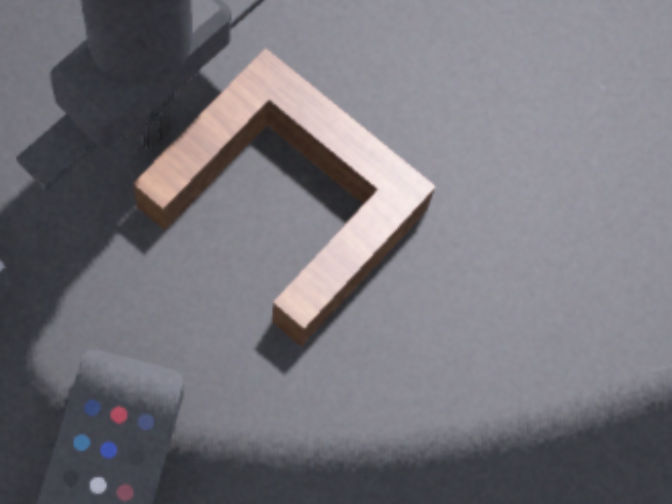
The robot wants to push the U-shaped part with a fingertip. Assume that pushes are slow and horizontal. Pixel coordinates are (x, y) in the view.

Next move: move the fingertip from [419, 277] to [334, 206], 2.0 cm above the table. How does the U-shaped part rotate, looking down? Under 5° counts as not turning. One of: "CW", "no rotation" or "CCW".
no rotation
